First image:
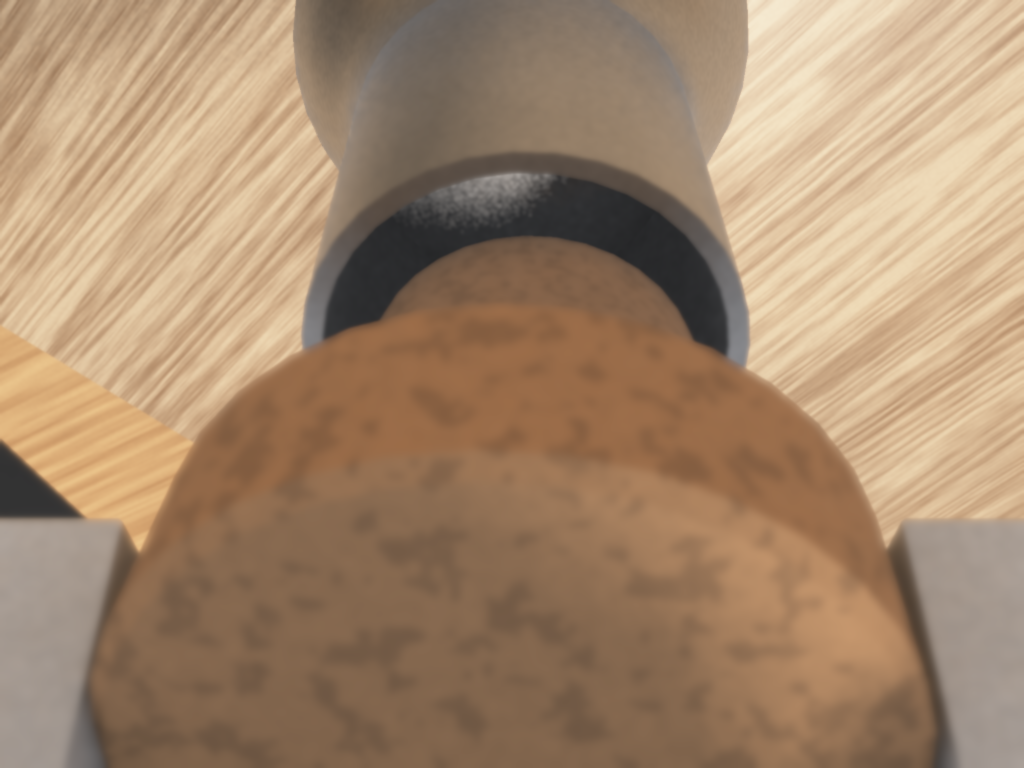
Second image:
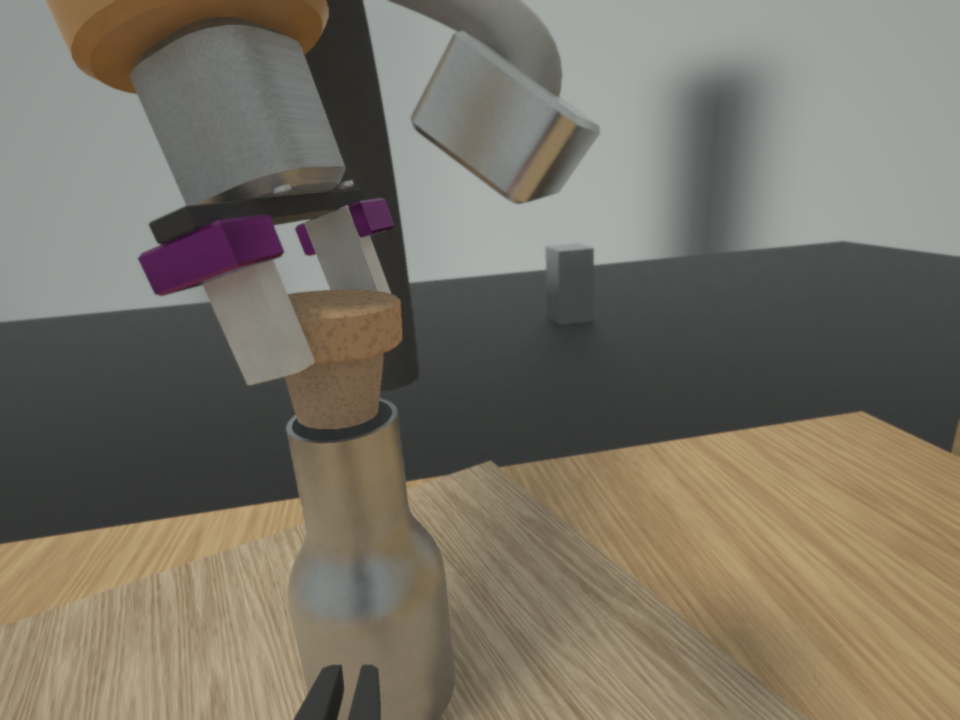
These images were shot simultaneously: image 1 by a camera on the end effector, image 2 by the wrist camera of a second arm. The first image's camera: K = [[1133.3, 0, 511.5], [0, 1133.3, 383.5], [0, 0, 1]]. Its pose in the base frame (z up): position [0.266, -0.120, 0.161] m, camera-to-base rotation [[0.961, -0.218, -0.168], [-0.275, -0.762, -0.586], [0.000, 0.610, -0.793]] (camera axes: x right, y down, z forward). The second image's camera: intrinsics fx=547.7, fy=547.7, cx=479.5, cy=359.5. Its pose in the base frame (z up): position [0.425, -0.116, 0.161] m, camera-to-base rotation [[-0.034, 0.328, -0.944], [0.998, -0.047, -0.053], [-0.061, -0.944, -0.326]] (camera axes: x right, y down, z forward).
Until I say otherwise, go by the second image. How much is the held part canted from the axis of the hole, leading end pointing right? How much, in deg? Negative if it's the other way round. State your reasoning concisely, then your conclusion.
Leading end at (338, 413)
30 mm back along its center line: (330, 330)
If it were straight, that would be at (325, 331)
The difference has a component of 5.9 px right
At about 3.1 px/mm, that's 5.9 / 3.1 = 1.9 mm
Its tail end leans asin(1.9 / 30) = 4° that way, so its leading end points left
So: -4

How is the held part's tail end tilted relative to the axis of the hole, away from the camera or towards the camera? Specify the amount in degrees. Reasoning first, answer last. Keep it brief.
If it were straight, the held part would be seen about 67° from end-on
It's seen about 69° from end-on
Its tail end leans 69 - 67 = 2° away from the camera, so its leading end points towards the camera
So: 2 deg away

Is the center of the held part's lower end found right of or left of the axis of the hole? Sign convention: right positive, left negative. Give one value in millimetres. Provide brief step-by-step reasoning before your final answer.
Leading end at (338, 413), hole at (342, 417)
Gap along the axis ≈ 2.0 mm
Pushed straight in, it lands at (339, 418)
Its miss has a component of 4.0 px left
Scale that way ≈ 2.94 px/mm
Offset = 4.0 / 2.94 = 1.4 mm
So: -1.4
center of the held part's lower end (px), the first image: (532, 381)
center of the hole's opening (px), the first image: (525, 355)
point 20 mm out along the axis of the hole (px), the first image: (528, 520)
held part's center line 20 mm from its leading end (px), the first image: (521, 544)
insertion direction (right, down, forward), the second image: [0.06, 0.94, 0.33]
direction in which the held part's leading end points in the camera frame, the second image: [0.01, 0.96, 0.29]
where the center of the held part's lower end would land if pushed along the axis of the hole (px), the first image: (532, 367)
